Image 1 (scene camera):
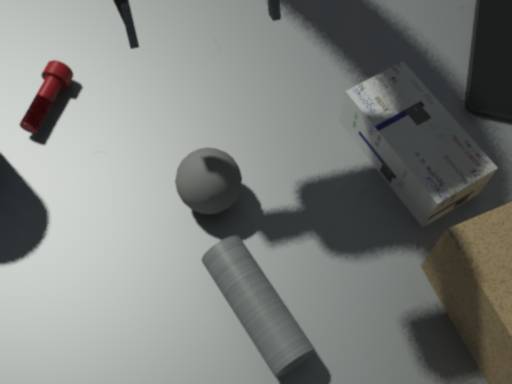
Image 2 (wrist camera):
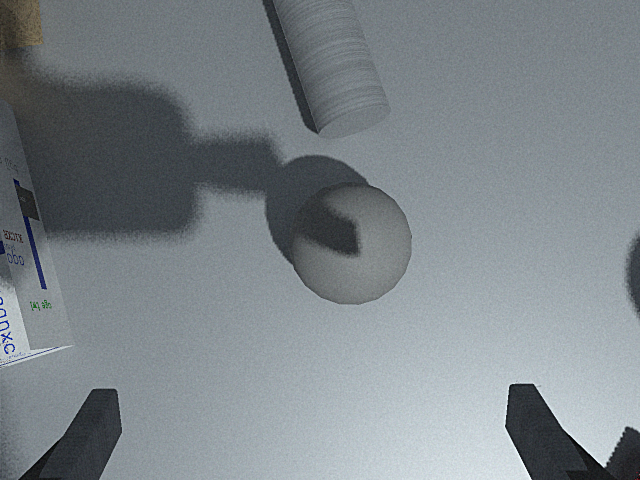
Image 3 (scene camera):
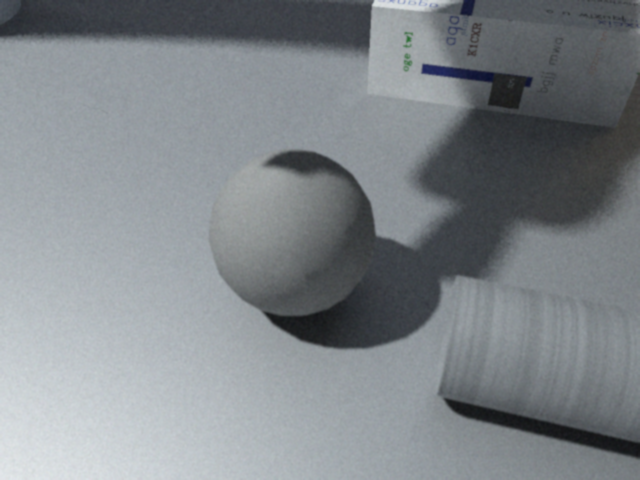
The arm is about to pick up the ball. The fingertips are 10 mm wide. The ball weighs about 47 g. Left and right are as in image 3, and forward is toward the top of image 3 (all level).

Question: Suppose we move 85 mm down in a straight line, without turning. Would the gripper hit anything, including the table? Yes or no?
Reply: No
